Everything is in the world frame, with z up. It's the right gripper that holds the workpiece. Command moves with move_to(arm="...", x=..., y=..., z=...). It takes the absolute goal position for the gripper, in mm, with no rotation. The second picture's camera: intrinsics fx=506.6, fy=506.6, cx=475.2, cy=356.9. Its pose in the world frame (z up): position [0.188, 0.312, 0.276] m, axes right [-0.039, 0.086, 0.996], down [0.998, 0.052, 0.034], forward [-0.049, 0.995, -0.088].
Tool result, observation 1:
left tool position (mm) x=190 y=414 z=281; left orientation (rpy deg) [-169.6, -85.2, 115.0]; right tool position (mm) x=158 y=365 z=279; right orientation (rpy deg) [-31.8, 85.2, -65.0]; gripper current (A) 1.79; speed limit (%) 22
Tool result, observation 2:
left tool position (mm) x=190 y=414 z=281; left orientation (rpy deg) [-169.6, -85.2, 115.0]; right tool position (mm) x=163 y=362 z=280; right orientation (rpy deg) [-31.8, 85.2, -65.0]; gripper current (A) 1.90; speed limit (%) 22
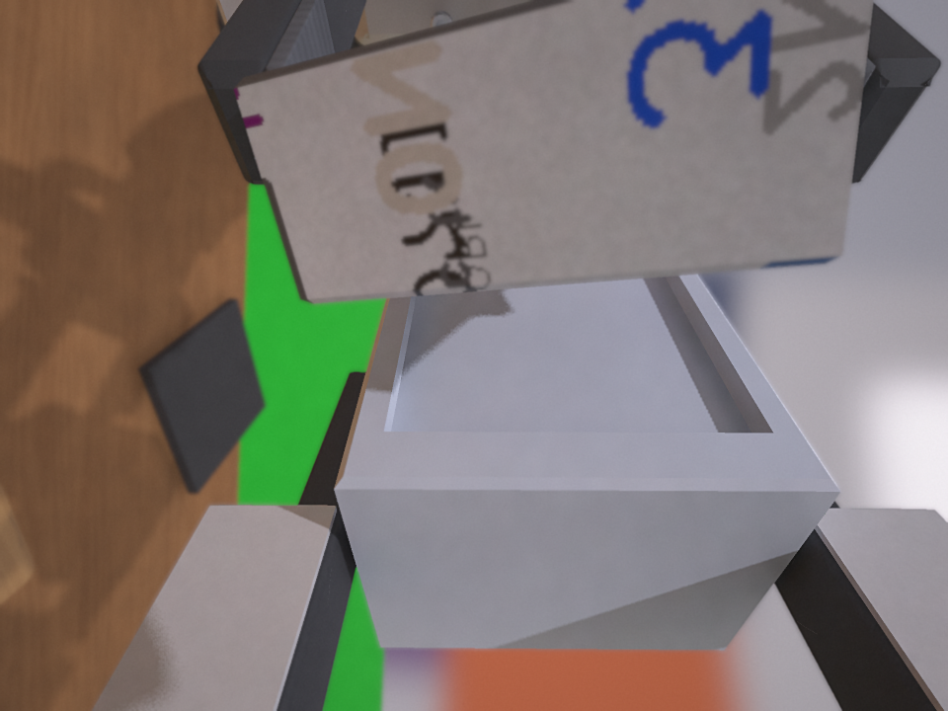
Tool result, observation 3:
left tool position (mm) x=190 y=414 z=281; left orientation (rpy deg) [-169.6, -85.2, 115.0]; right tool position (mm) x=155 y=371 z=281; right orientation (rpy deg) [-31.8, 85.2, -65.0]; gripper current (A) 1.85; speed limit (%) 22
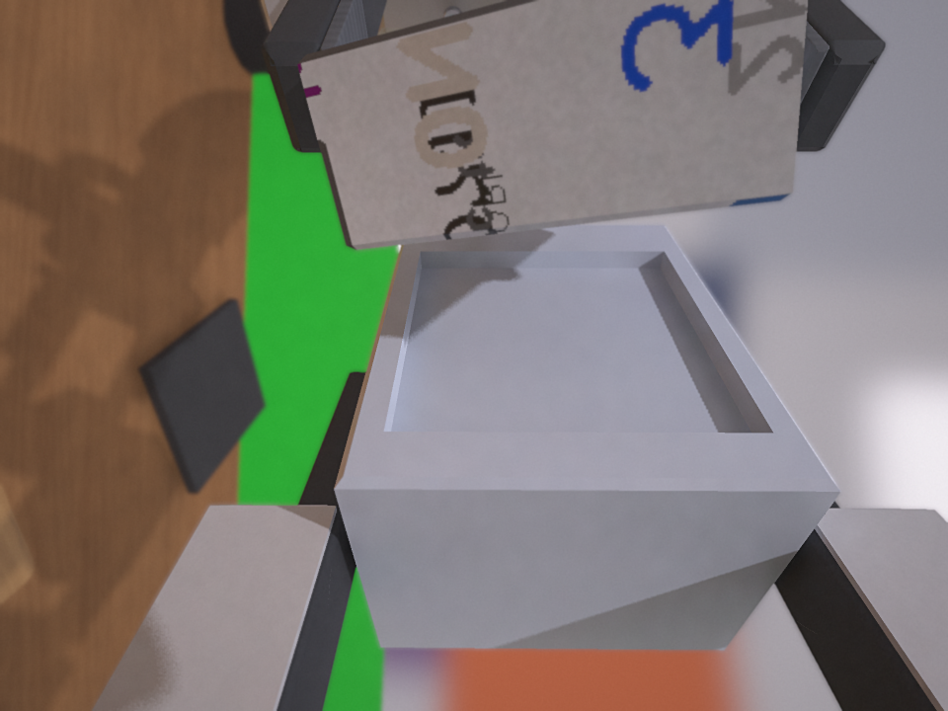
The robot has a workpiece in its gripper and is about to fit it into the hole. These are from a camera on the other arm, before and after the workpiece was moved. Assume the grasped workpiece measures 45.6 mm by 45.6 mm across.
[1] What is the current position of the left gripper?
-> x=190 y=414 z=281
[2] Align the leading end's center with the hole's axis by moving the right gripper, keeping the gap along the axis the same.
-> move_to(arm="right", x=157, y=369, z=281)
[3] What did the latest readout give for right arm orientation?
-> [-31.8, 85.2, -65.0]
